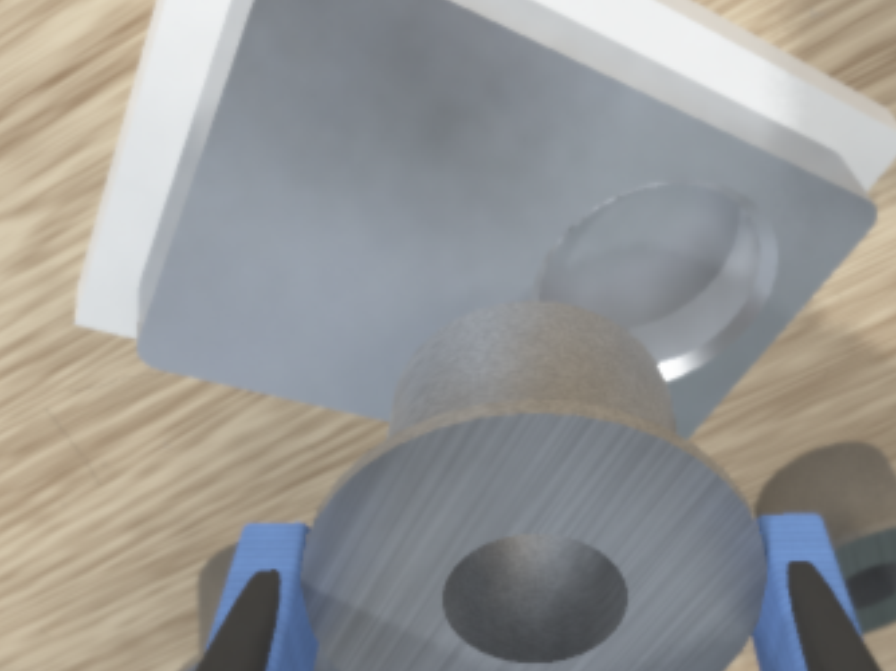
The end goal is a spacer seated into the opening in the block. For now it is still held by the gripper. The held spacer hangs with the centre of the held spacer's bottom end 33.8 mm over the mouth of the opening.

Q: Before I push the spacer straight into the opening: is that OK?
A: No. Tilt the spacer's back end 7 degrees right and 14 degrees farther from the camera, pivoting on its leading end. Move the spacer 21 mm right and 19 mm farther from the camera. Then guide it straight in.
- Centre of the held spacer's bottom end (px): (532, 425)
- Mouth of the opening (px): (654, 293)
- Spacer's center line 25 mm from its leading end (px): (534, 571)
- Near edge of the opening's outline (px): (628, 203)
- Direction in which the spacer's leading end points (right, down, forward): [-0.02, -0.66, 0.75]
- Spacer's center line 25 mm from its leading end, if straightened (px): (582, 596)
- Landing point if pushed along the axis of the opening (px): (481, 251)
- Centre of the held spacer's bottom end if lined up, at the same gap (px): (726, 456)
